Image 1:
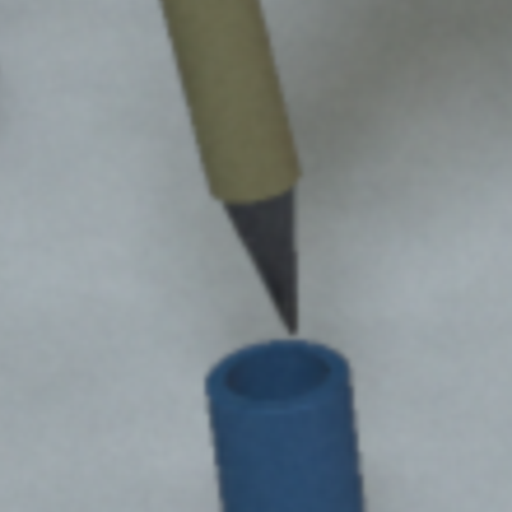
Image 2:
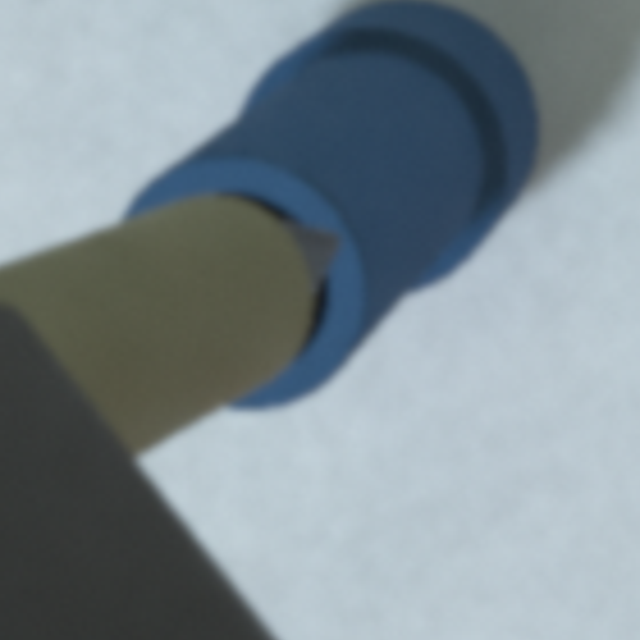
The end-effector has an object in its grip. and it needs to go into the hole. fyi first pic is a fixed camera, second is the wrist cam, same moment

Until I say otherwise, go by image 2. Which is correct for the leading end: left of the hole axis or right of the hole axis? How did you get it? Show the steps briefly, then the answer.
Leading end at [332, 240], hole at [234, 285]
Gap along the axis ≈ 1.5 mm
Pushed straight in, it lands at [338, 234]
Its miss has a component of 99.0 px right
Scale that way ≈ 14.27 px/mm
Offset = 99.0 / 14.27 = 6.9 mm
Answer: Right
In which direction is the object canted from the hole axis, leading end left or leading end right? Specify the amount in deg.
Right, 3 degrees
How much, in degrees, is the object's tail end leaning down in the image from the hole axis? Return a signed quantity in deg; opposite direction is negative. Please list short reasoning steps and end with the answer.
Leading end at [332, 240]
30 mm back along its center line: [165, 318]
If it were straight, that would be at [188, 380]
The difference has a component of 55.8 px up in the image
At about 16.56 px/mm, that's 55.8 / 16.56 = 3.4 mm
Its tail end leans asin(3.4 / 30) = 7° that way, so its leading end points down in the image
Answer: -7
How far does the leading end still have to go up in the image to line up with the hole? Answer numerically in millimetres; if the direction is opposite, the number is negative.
-4.8
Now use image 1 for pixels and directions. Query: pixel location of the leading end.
[293, 332]
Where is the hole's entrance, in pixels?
[277, 374]
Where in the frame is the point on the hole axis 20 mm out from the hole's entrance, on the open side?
[261, 240]
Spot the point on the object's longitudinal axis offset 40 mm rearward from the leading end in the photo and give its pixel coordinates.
[224, 58]
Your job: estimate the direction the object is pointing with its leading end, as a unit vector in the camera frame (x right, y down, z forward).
[0.13, 0.86, 0.49]
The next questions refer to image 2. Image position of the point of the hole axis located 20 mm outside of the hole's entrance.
[136, 374]
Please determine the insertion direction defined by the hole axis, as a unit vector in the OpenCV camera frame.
[0.47, -0.36, 0.81]
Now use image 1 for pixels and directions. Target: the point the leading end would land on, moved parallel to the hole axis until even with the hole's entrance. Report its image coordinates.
[294, 342]
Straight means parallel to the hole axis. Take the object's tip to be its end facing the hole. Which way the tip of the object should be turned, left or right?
It should be turned to the left.
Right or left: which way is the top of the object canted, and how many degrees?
Left, 7 degrees
